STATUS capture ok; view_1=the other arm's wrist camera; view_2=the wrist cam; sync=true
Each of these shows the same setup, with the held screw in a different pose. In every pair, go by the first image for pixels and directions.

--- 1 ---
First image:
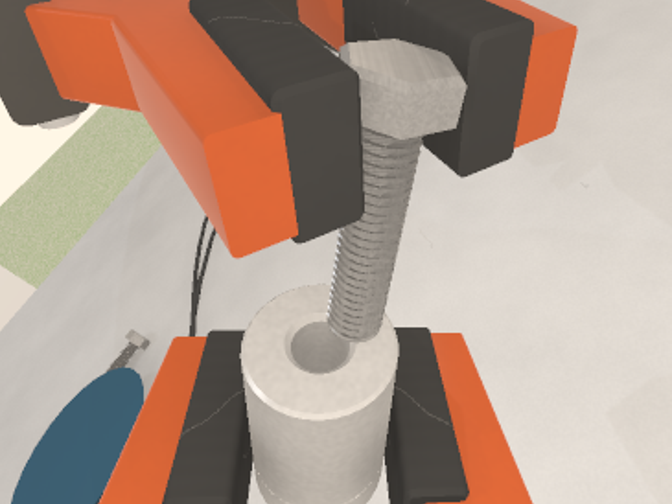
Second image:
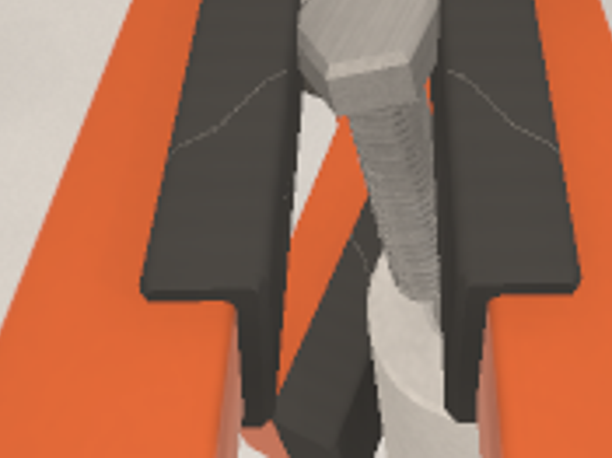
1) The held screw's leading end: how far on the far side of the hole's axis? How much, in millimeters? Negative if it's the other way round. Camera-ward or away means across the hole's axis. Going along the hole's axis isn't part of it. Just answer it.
0.6
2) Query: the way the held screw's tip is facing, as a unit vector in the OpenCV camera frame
[-0.13, 0.86, 0.50]

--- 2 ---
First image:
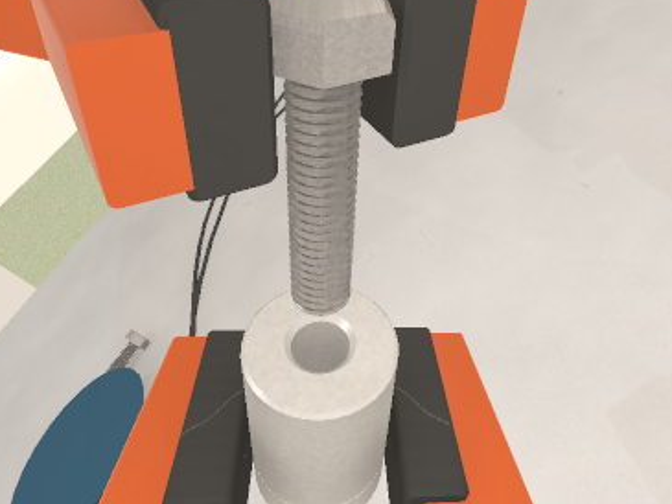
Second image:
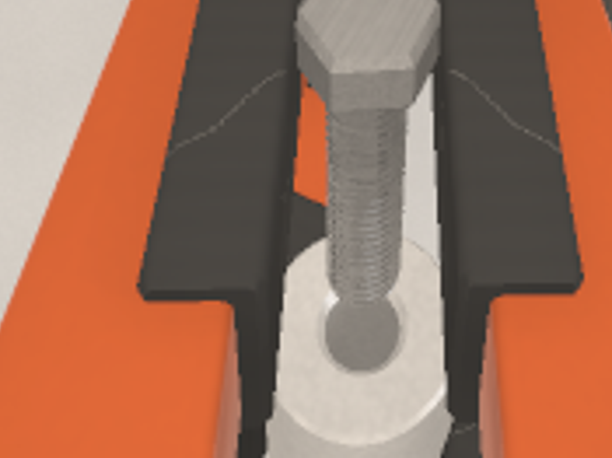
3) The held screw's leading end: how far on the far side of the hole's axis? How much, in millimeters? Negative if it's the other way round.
0.0
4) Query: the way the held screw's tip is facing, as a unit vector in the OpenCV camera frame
[-0.05, 0.84, 0.55]
